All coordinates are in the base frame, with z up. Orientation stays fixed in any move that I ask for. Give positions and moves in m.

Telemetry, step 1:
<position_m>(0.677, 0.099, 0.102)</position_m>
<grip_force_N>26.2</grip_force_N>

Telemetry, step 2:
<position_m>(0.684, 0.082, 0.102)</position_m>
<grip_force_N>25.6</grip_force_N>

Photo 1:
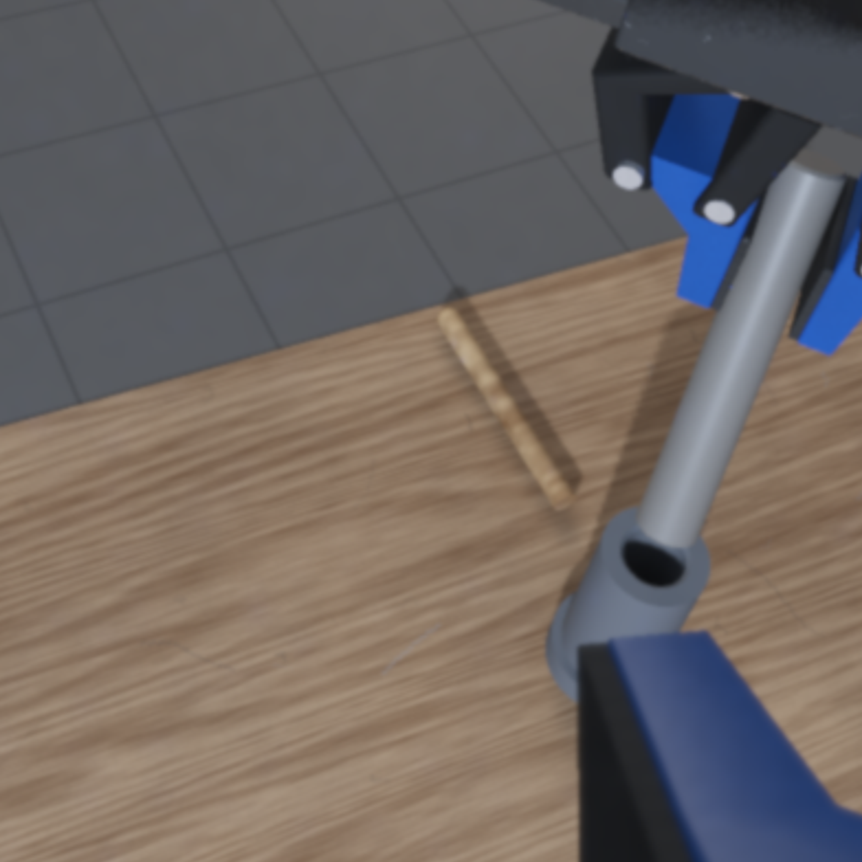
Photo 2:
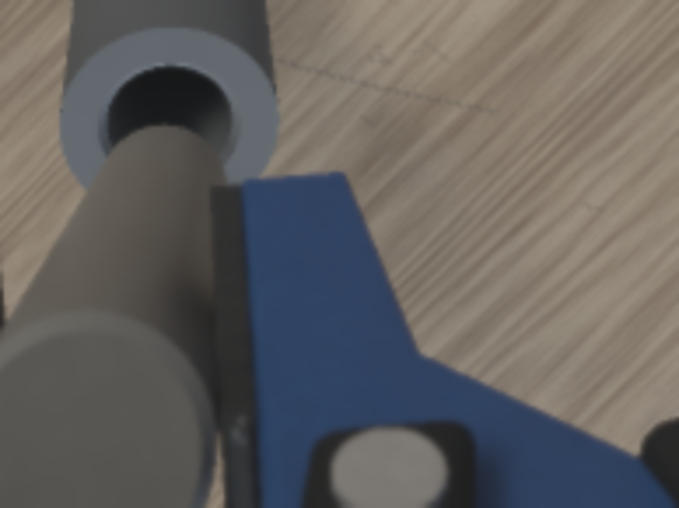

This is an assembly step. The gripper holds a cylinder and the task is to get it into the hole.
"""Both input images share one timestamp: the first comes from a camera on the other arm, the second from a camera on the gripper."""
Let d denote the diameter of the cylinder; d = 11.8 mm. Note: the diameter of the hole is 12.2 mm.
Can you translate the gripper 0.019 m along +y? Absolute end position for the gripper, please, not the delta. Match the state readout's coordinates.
(0.684, 0.101, 0.102)
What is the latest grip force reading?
25.6 N
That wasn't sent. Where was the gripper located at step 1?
(0.677, 0.099, 0.102)
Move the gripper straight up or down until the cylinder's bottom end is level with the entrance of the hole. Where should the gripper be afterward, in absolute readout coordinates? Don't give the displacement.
(0.684, 0.082, 0.092)
